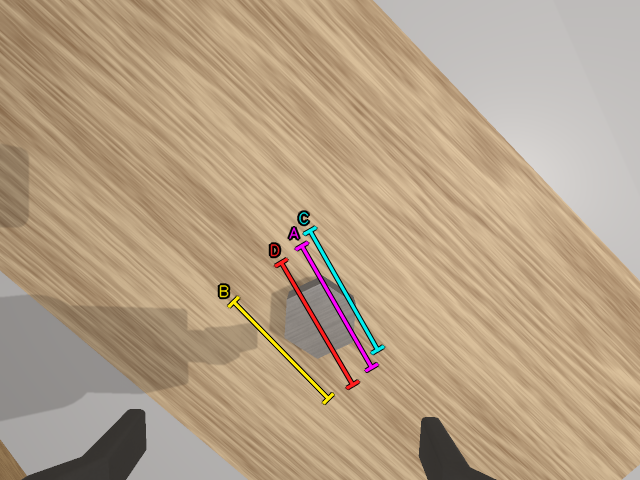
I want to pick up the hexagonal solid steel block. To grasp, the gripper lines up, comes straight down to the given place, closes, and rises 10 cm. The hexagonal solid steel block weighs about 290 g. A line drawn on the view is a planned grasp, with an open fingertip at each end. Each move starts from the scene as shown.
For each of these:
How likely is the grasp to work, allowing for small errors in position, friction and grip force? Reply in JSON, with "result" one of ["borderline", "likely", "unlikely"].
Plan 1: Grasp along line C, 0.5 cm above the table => {"result": "unlikely"}
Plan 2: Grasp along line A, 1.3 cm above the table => {"result": "likely"}
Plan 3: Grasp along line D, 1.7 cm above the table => {"result": "likely"}
